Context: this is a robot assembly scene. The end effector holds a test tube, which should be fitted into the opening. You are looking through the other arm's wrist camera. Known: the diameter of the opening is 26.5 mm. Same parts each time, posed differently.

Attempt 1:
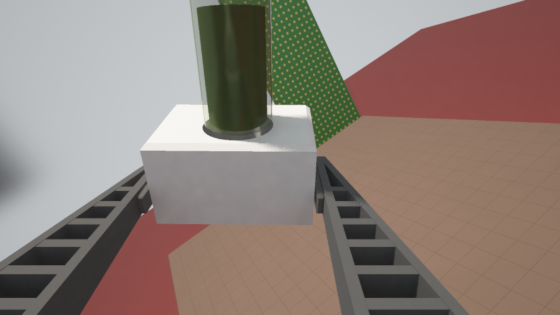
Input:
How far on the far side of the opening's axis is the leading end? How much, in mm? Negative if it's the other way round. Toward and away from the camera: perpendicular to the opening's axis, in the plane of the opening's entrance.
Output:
-0.4

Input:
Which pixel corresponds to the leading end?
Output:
(238, 122)

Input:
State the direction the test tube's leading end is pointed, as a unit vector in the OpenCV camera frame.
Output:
[0.00, 0.87, 0.49]

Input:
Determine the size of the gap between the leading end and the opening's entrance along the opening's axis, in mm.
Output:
1.1 mm

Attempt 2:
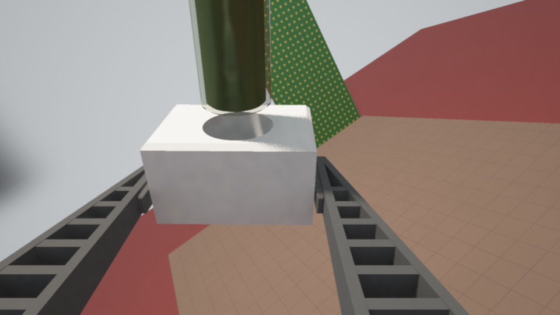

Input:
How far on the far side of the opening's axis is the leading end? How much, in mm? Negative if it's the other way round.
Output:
0.0

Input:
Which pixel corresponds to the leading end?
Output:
(236, 104)

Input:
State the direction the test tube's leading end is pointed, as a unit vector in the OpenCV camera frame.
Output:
[0.00, 0.87, 0.49]

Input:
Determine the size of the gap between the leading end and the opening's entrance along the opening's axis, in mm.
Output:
8.2 mm

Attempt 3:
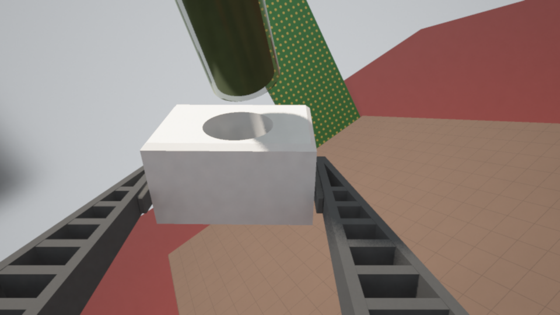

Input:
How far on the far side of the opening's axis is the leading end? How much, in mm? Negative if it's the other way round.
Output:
3.1

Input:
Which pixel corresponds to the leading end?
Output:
(246, 80)

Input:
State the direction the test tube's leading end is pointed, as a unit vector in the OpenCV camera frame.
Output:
[0.18, 0.63, 0.76]

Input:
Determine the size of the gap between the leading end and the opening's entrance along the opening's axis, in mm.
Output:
15.9 mm

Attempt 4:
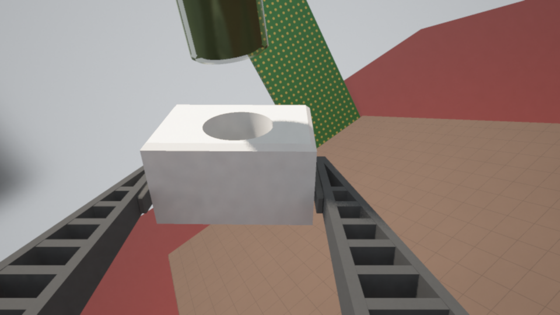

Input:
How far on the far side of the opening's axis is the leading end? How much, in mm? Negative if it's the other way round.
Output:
-4.4

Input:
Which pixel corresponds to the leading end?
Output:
(230, 52)

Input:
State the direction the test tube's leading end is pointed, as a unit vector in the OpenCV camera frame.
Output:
[0.12, 0.83, 0.54]

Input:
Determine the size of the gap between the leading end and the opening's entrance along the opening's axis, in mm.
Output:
27.3 mm

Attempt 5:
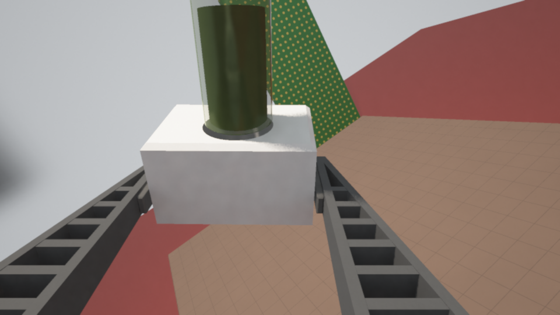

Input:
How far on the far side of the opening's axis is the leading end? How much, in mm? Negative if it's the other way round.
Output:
0.2

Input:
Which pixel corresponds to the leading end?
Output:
(239, 122)

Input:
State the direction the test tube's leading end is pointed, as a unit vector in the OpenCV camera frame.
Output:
[0.00, 0.87, 0.49]

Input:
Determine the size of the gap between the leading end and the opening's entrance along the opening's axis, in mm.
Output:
1.0 mm

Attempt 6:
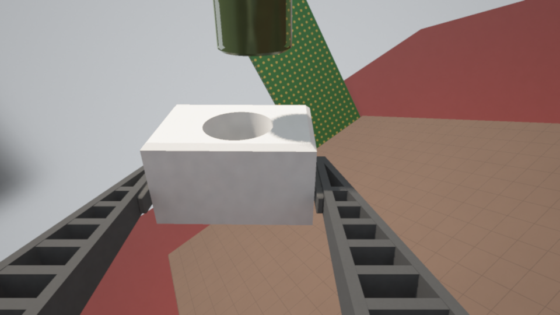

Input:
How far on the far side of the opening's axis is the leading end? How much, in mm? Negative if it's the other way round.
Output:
1.3

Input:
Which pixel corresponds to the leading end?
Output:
(254, 49)

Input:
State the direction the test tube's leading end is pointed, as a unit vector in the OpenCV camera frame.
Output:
[0.01, 0.88, 0.47]

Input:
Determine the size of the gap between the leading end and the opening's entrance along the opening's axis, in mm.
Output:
27.0 mm
